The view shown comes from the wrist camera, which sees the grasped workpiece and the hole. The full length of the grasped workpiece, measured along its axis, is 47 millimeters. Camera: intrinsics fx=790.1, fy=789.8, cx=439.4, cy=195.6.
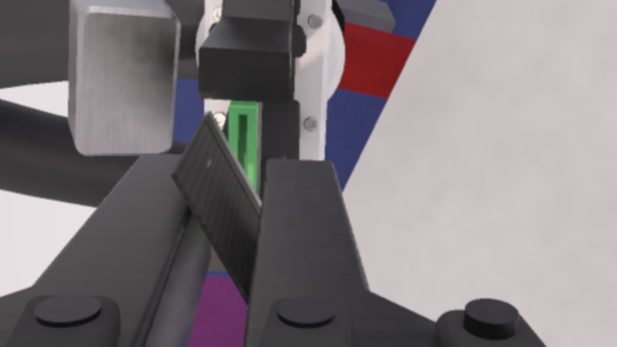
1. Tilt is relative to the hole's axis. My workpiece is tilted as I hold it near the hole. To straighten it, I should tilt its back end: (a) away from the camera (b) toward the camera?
a
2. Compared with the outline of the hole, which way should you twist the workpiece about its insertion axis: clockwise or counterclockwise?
Twist it clockwise.
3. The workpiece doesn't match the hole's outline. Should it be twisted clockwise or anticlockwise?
clockwise
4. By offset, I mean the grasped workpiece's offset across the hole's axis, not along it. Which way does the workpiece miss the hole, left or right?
left
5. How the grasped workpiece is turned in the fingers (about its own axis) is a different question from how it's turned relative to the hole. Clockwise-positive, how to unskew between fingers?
+29°
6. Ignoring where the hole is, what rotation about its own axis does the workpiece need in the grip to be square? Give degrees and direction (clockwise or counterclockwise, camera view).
29° clockwise
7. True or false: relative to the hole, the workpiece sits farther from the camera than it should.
False
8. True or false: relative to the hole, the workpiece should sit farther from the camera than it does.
True
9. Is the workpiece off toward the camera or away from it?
toward
